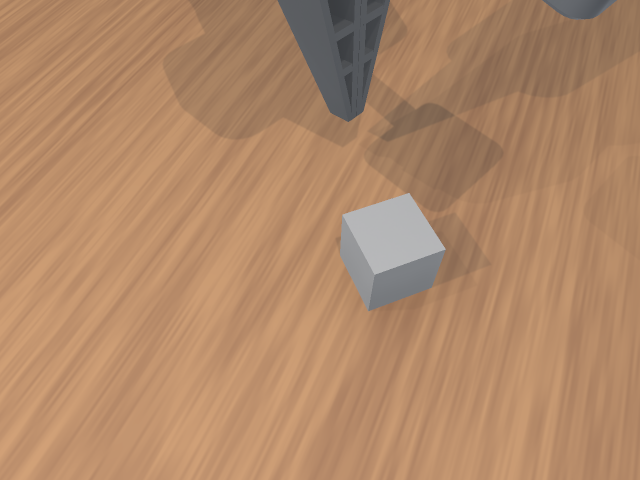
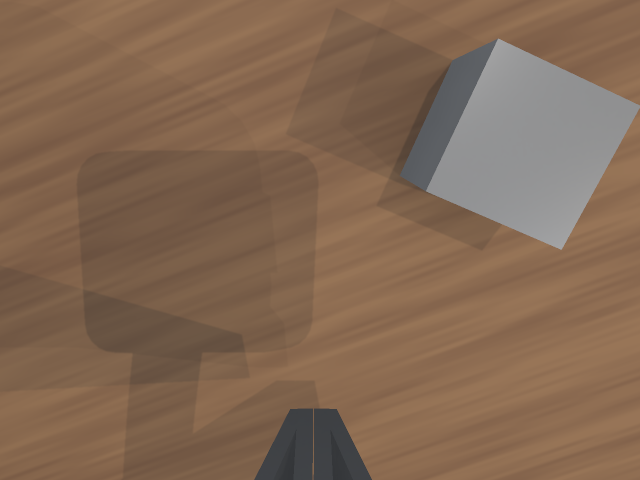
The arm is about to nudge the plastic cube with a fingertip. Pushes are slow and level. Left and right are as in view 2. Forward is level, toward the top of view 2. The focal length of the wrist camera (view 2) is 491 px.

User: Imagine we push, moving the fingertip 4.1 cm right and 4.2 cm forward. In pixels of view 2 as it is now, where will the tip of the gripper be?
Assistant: (548, 213)

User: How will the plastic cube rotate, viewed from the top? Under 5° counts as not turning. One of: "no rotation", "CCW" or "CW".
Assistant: CCW

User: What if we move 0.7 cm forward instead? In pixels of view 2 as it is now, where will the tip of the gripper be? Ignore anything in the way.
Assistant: (313, 395)
